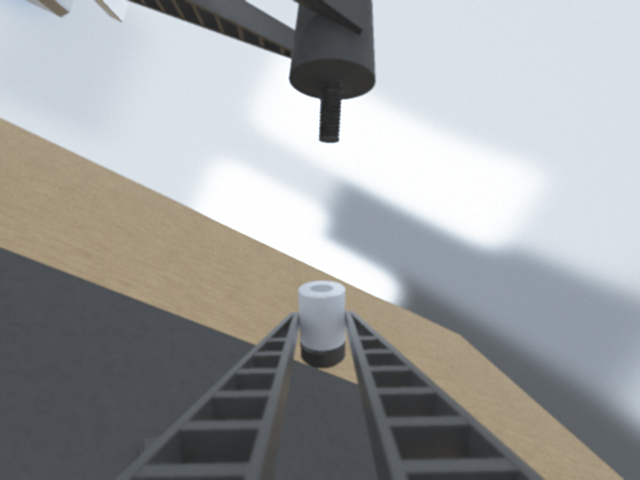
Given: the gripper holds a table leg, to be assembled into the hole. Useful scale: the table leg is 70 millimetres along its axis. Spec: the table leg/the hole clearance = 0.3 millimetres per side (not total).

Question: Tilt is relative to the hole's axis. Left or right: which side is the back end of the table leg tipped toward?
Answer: Right
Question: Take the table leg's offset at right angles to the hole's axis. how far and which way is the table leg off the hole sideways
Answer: 3.5 mm right
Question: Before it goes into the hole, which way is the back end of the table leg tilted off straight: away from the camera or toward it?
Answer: The back end is tilted 4° away from the camera.
